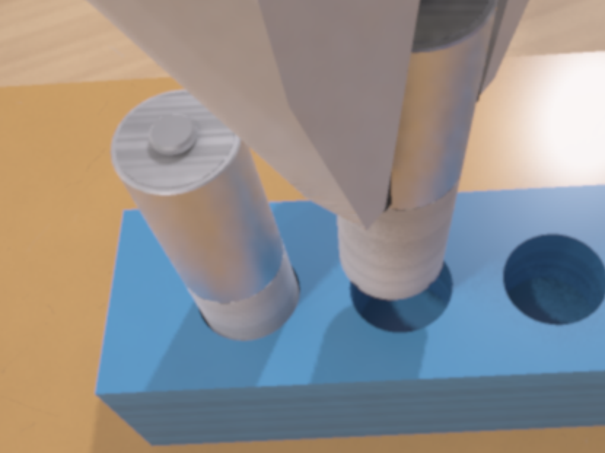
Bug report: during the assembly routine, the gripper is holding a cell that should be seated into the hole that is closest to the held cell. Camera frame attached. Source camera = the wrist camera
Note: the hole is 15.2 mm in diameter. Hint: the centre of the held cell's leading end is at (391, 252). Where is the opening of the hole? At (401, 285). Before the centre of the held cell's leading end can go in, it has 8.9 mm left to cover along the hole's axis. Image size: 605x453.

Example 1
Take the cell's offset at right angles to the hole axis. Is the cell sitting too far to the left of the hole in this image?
Yes

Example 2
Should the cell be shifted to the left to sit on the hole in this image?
No

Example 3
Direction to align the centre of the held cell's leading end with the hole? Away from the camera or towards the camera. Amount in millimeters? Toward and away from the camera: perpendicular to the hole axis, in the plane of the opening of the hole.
0.6 mm towards

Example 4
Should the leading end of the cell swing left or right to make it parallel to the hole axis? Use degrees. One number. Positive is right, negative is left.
5

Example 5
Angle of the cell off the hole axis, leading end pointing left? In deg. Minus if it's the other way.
5

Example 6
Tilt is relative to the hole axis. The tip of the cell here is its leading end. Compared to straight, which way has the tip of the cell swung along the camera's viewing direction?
Away from the camera

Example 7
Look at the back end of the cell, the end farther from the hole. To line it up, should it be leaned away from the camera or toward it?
Away

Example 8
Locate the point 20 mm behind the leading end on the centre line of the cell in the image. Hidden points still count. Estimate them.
(397, 175)

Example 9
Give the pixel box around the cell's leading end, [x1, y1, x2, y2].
[340, 207, 443, 300]

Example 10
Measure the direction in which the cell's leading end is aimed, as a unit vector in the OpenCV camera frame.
[-0.05, 0.39, 0.92]

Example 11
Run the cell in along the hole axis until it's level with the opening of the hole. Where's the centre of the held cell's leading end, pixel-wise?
(395, 283)

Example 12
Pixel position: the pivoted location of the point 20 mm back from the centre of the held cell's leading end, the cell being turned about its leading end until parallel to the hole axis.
(380, 164)
